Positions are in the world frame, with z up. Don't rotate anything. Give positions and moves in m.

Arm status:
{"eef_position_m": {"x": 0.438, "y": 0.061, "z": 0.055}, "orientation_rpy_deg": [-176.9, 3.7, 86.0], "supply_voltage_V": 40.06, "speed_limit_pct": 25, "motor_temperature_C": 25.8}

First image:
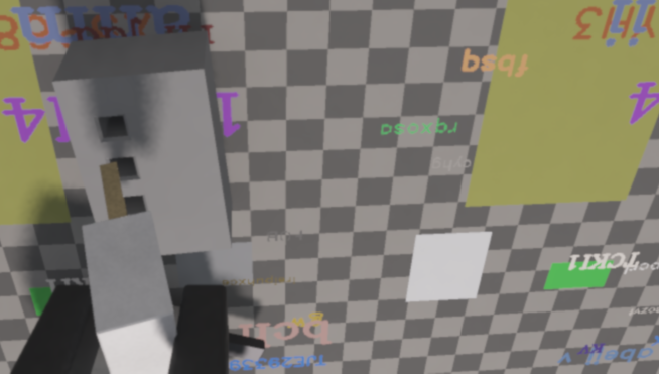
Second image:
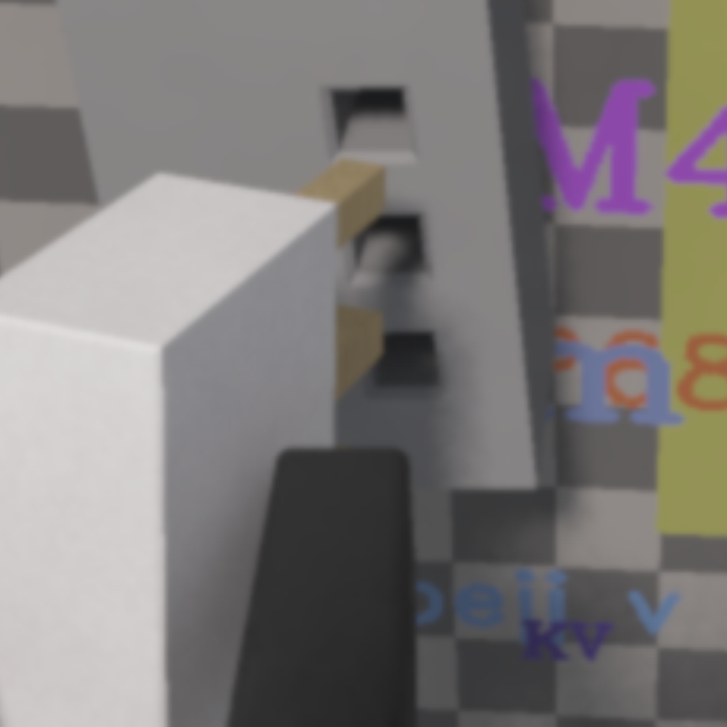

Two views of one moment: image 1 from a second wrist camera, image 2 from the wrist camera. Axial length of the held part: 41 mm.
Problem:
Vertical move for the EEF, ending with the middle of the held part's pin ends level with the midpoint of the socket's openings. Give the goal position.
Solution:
{"x": 0.438, "y": 0.061, "z": 0.043}

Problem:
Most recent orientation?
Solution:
[-176.9, 3.7, 86.0]
